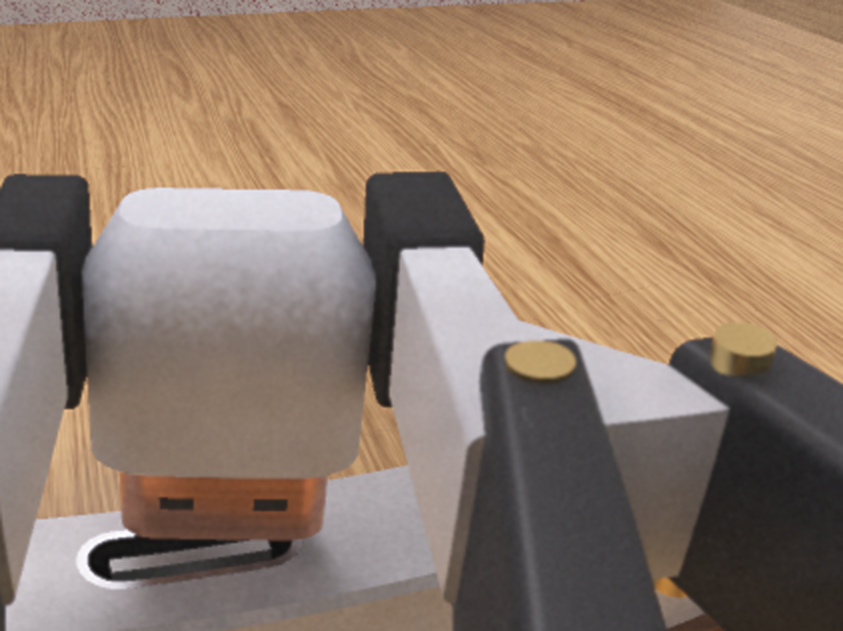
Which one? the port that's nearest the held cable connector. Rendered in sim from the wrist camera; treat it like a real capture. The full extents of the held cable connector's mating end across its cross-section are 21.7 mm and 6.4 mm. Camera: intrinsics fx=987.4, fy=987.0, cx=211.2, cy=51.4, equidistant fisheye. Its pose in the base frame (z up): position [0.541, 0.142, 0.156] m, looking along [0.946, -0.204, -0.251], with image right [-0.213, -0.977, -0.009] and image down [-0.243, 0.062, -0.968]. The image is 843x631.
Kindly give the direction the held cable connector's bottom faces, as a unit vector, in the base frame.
[0.00, 0.02, -1.00]
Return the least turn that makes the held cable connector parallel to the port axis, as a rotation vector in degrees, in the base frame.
[-1, 0, 0]
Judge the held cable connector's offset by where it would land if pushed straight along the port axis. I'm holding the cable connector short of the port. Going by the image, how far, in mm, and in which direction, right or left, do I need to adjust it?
3 mm, left
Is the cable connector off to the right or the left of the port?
It's off to the right.
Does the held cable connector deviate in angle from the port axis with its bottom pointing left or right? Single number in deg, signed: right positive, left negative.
-1
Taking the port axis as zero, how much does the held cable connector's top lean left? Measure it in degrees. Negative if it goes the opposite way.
-1
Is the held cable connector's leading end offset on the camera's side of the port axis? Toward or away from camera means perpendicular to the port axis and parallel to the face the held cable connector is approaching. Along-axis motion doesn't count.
no
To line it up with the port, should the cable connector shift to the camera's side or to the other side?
the camera's side
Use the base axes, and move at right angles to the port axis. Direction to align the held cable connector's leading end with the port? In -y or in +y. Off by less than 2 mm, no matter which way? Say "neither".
+y
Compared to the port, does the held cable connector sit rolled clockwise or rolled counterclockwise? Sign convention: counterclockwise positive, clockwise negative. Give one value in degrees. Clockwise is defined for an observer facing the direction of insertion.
-13
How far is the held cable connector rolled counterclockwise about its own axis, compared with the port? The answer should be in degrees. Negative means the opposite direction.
-13
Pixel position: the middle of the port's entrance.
(190, 550)
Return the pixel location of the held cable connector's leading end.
(222, 521)
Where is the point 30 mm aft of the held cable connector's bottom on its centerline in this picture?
(229, 280)
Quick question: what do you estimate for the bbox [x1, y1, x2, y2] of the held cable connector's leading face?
[122, 501, 322, 541]
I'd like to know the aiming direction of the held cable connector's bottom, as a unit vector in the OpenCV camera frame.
[-0.02, 0.97, 0.25]
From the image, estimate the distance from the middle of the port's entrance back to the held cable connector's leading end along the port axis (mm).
3 mm
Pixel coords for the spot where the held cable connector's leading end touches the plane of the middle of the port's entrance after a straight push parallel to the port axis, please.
(222, 540)
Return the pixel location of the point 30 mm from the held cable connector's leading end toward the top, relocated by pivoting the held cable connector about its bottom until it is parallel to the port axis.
(221, 280)
